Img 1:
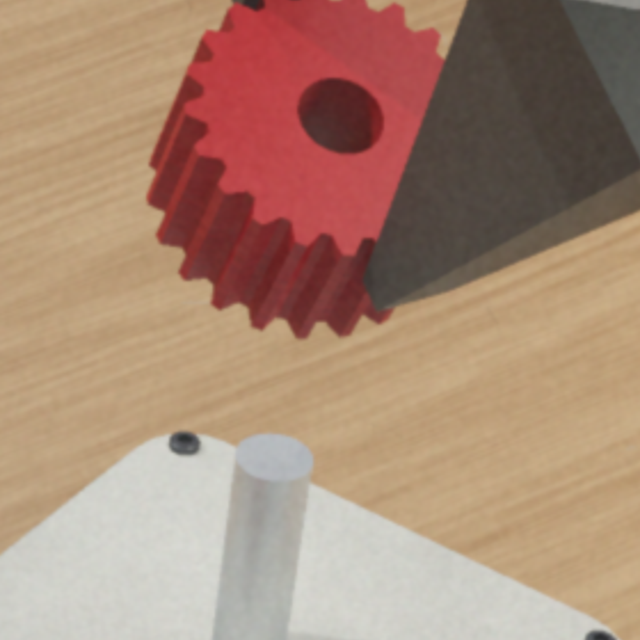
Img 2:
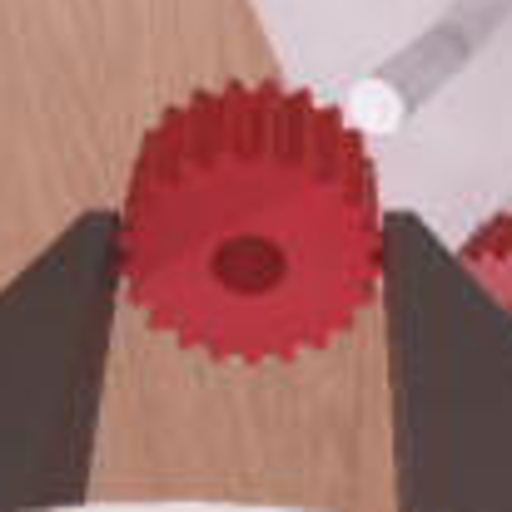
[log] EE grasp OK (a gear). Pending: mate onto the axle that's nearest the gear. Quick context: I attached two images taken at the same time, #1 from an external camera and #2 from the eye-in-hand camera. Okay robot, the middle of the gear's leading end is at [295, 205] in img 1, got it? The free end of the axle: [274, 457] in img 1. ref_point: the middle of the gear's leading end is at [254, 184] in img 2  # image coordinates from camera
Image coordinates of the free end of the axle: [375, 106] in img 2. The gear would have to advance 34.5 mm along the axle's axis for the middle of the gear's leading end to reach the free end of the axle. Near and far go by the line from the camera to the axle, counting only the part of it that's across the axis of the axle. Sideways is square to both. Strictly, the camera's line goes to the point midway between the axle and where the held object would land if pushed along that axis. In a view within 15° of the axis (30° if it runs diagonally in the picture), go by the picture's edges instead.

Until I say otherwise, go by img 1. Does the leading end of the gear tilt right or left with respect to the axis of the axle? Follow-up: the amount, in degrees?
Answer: Left, 11°
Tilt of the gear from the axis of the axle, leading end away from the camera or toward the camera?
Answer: Away
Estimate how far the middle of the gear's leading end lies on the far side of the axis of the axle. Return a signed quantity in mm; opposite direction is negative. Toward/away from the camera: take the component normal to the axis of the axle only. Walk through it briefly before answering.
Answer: Img 1: leading end at [295, 205], axle at [274, 457]
Img 2: leading end at [254, 184], axle at [375, 106]
Let g be the gap along the axis, d the offset away from img 1's camera, and s the offset to the right in img 1
s ≈ -1.5 mm
In img 1 it looks 29.4 mm out along the axis: 0.8 g + 0.6 d = 29.4
In img 2 it looks -2.8 mm across the axis (down is positive): -0.99 d - 0.15 s = -2.8
Solving: g = 34.5 mm, d = 3.1 mm
Answer: 3.1
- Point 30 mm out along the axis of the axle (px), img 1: [302, 253]
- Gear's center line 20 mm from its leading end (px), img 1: [340, 116]
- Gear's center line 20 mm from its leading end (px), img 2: [249, 265]
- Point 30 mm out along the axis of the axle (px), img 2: [290, 179]
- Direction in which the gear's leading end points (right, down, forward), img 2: [0.00, -0.49, 0.87]
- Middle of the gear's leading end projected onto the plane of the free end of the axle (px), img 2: [356, 100]
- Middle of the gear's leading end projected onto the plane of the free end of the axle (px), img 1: [263, 440]
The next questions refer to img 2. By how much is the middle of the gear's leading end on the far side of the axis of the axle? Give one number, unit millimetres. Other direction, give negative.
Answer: 2.0
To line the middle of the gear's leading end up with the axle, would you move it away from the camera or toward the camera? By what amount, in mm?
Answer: Toward, 2.0 mm
